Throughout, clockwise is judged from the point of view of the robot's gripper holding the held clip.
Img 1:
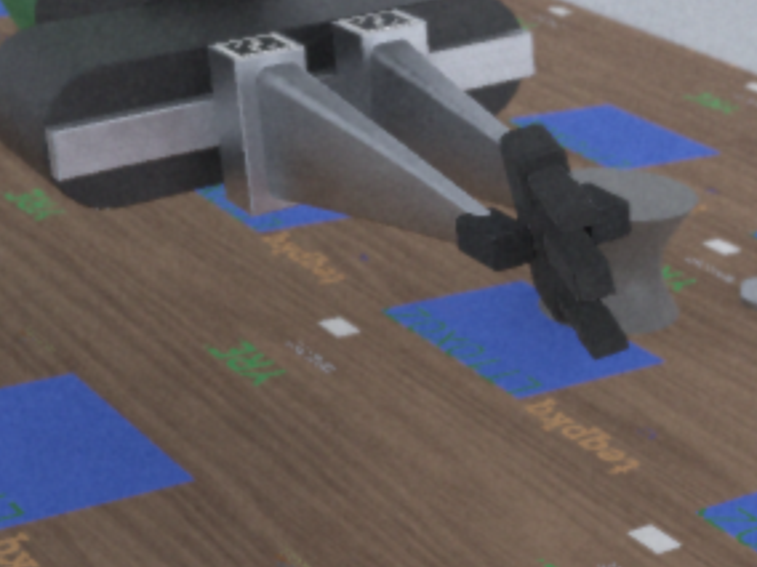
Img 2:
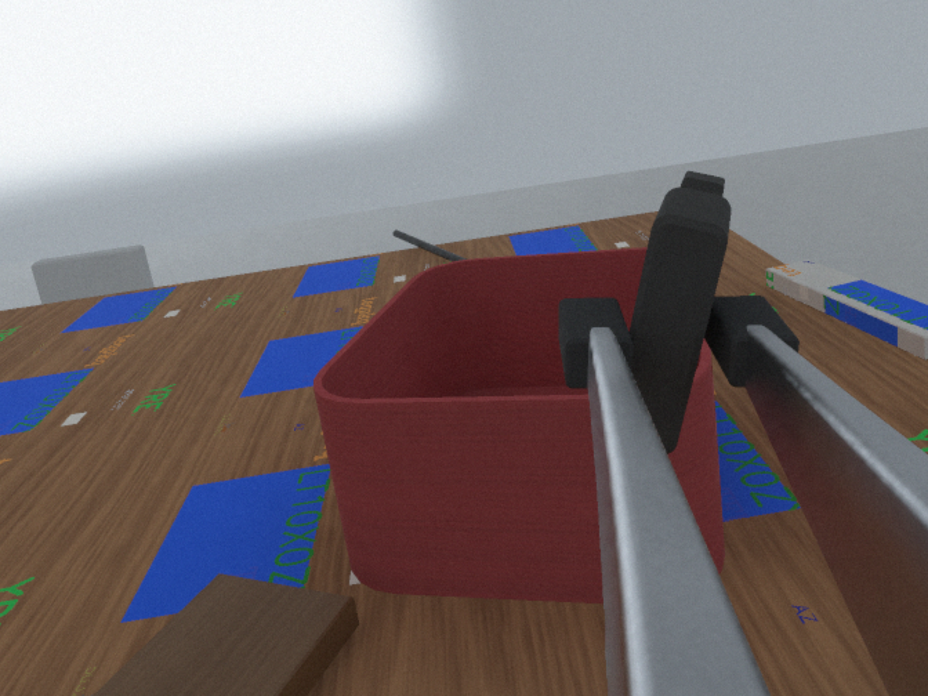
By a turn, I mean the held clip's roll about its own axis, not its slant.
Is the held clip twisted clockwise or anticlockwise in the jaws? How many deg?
clockwise, 9 degrees
